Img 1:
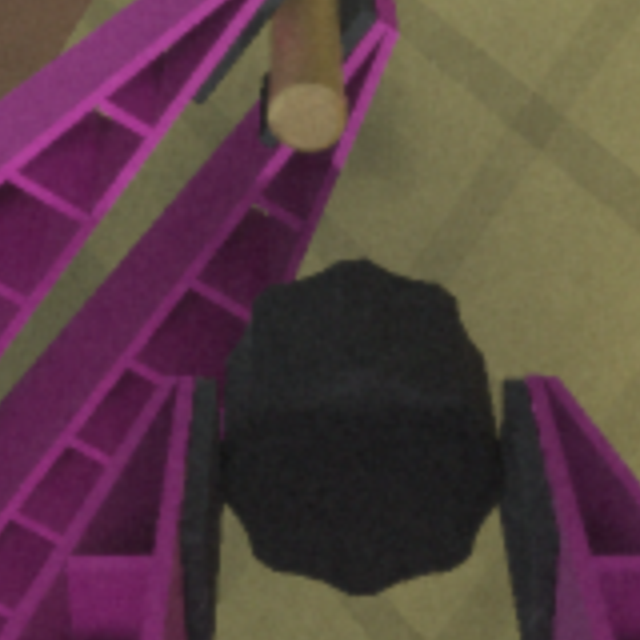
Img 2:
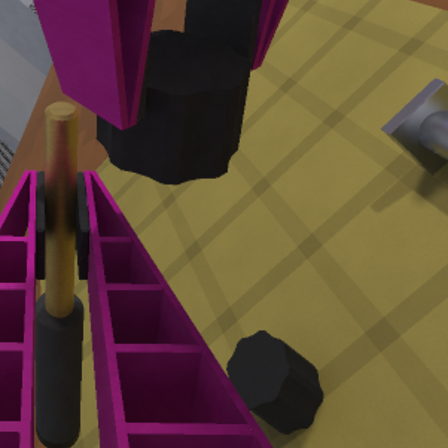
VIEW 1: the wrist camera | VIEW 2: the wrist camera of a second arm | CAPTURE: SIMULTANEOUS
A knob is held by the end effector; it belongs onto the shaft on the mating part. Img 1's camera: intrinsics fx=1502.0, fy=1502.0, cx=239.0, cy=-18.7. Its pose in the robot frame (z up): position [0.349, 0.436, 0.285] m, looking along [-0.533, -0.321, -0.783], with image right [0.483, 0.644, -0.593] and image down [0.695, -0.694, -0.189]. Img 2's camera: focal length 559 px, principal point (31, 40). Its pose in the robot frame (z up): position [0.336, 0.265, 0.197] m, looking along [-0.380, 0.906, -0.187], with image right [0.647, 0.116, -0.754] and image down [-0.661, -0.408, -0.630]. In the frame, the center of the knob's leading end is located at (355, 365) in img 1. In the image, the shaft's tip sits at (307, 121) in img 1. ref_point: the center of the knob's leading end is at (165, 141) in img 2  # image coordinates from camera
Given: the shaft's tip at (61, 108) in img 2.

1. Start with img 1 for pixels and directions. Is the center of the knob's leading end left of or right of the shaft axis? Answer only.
right
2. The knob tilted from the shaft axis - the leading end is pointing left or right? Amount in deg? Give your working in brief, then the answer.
Leading end at (355, 365)
10 mm back along its center line: (358, 426)
If it were straight, that would be at (358, 427)
The difference has a component of 0.7 px left
At about 9.76 px/mm, that's 0.7 / 9.76 = 0.1 mm
Its rear end leans asin(0.1 / 10) = 1° that way, so its leading end points right
Final answer: right, 1 deg
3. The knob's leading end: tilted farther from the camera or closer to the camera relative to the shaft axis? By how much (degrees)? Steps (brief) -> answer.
Leading end at (355, 365)
10 mm back along its center line: (358, 426)
If it were straight, that would be at (358, 427)
The difference has a component of 0.3 px closer to the camera
At about 7.79 px/mm, that's 0.3 / 7.79 = 0.0 mm
Its rear end leans asin(0.0 / 10) = 0° that way
Final answer: 0 deg
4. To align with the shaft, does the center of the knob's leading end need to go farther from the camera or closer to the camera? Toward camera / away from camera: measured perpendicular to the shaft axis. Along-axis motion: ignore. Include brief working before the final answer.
Img 1: leading end at (355, 365), shaft at (307, 121)
Img 2: leading end at (165, 141), shaft at (61, 108)
Let g be the gap along the axis, d the offset away from img 1's camera, and s the offset to the right in img 1
s ≈ 3.8 mm
In img 1 it looks 26.5 mm out along the axis: 0.48 g + 0.88 d - 0.02 s = 26.5
In img 2 it looks -6.3 mm out along the axis: 0.86 g - 0.39 d + 0.33 s = -6.3
Solving: g = 3.9 mm, d = 28.1 mm
Final answer: closer
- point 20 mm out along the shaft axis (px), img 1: (310, 227)
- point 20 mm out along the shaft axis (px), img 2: (62, 31)
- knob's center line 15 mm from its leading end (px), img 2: (171, 76)
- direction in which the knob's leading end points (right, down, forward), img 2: [0.02, 0.91, 0.41]
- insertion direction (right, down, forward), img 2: [0.01, 0.91, 0.41]
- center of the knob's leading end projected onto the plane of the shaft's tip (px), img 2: (163, 158)
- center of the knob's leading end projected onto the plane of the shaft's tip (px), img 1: (353, 342)
